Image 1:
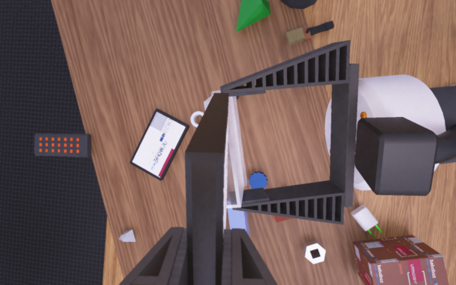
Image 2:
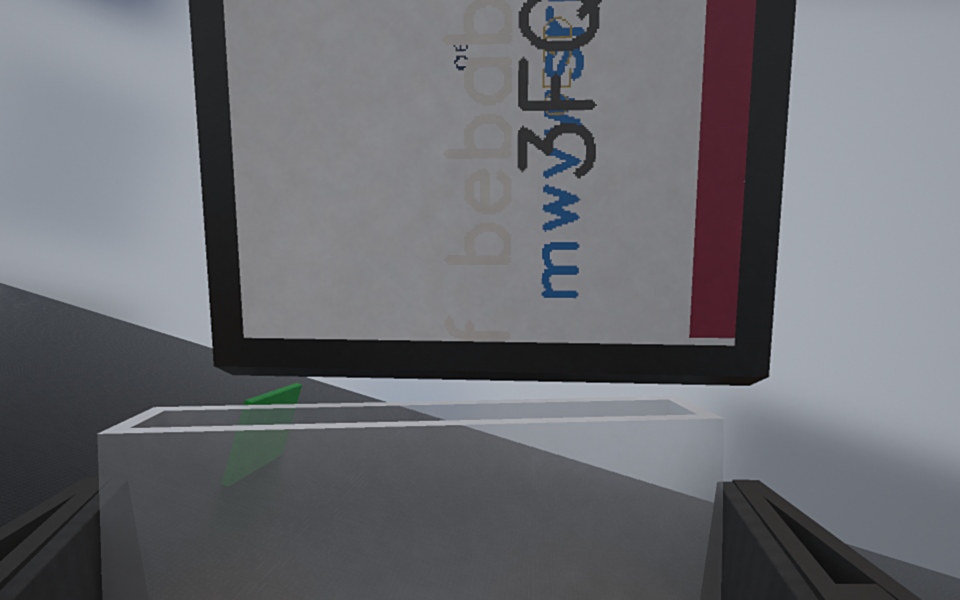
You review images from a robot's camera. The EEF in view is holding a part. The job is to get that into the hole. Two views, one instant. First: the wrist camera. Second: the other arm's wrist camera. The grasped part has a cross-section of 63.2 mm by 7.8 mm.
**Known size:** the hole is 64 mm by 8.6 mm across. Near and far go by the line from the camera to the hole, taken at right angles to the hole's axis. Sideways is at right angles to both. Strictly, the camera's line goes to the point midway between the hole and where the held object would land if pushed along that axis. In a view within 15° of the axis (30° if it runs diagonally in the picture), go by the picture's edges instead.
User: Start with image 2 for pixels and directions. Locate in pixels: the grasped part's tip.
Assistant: x=483, y=374
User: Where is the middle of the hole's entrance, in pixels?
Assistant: x=424, y=412
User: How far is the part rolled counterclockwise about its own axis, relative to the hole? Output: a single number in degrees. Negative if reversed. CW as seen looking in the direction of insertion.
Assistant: -9
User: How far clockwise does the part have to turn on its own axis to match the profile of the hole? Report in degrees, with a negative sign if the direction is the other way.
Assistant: -9
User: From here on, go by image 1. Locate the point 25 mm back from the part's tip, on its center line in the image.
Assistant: x=219, y=163
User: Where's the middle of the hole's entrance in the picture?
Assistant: x=223, y=157
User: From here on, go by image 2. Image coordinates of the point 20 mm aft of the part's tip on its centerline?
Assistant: x=483, y=206
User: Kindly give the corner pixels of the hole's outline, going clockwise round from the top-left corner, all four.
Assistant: x=128, y=428, x=164, y=410, x=668, y=399, x=697, y=414
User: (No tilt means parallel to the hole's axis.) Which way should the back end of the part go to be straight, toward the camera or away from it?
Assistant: Away from the camera, by 6°.
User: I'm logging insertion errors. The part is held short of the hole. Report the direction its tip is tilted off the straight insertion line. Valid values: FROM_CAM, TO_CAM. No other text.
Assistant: FROM_CAM
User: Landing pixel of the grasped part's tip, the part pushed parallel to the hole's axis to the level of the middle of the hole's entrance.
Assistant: x=484, y=411
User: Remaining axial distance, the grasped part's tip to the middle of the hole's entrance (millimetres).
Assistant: 4 mm
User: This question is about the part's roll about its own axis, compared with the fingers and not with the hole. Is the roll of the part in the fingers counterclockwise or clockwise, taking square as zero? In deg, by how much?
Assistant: 0°
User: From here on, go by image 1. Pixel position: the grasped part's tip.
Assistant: x=220, y=148
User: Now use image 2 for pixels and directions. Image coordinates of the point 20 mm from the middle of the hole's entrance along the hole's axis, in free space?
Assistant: x=422, y=245
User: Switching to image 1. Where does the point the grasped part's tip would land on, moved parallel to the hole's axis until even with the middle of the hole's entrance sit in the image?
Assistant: x=222, y=145
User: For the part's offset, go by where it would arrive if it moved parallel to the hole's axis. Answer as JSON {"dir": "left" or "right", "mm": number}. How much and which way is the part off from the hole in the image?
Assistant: {"dir": "left", "mm": 3}
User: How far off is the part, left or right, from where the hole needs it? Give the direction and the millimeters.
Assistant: 3 mm left
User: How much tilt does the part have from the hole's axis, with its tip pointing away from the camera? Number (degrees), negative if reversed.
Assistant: 3
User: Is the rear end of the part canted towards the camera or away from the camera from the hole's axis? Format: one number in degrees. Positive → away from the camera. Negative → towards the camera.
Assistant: -3
